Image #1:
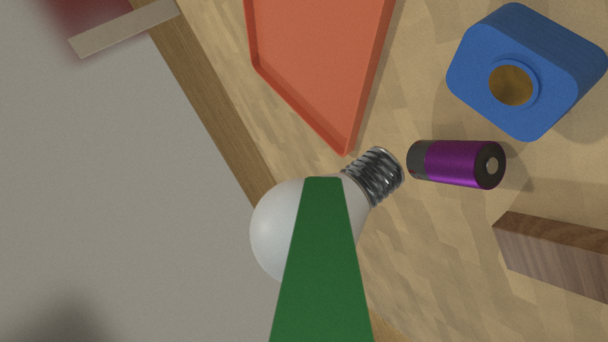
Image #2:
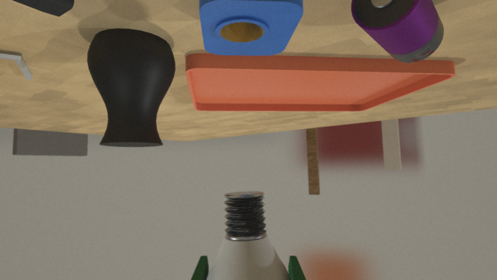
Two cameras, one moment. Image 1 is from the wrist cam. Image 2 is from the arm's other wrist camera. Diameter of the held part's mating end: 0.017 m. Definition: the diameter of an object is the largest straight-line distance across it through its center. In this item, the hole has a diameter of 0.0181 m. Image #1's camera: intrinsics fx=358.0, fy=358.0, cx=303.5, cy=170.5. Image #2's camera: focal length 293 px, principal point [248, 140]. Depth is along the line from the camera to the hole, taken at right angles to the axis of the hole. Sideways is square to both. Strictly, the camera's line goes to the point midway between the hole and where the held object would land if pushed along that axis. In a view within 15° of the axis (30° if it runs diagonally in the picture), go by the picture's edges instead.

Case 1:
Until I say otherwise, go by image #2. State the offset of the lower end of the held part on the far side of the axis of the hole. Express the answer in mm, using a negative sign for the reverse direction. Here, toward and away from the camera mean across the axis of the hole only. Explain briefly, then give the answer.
Image #2: leading end at [243, 193], hole at [241, 33]
Image #1: leading end at [387, 165], hole at [509, 85]
Let g be the gap along the axis, d the offset away from image #2's camera, and s the offset to the right in image #2
s ≈ -0.5 mm
In image #2 it looks 60.8 mm out along the axis: 0.9 g + 0.43 d = 60.8
In image #1 it looks -4.6 mm across the axis (down is positive): -0.95 d + 0.32 s = -4.6
Solving: g = 65.3 mm, d = 4.7 mm
Answer: 4.7
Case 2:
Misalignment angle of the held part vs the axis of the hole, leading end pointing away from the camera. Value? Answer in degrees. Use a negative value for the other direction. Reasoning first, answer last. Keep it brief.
Leading end at [243, 193]
30 mm back along its center line: [247, 269]
If it were straight, that would be at [245, 269]
The difference has a component of 0.1 px toward the camera
At about 0.88 px/mm, that's 0.1 / 0.88 = 0.1 mm
Its back end leans asin(0.1 / 30) = 0° that way
Answer: 0
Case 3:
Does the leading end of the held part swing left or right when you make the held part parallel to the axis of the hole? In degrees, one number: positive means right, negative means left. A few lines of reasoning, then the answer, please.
Leading end at [243, 193]
30 mm back along its center line: [247, 269]
If it were straight, that would be at [245, 269]
The difference has a component of 1.9 px right
At about 2.53 px/mm, that's 1.9 / 2.53 = 0.8 mm
Its back end leans asin(0.8 / 30) = 2° that way, so its leading end points left
Answer: 2
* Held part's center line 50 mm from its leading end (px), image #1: [272, 256]
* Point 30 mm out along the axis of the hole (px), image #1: [462, 123]
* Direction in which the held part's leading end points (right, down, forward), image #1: [0.77, -0.56, 0.30]
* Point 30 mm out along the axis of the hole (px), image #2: [243, 105]
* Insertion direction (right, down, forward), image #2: [-0.02, -1.00, 0.09]
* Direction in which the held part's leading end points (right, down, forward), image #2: [-0.05, -0.99, 0.10]
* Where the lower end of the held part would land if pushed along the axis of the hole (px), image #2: [240, 38]
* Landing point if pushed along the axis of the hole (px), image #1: [499, 78]
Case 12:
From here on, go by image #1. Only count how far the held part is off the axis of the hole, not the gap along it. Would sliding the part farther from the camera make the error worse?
Yes
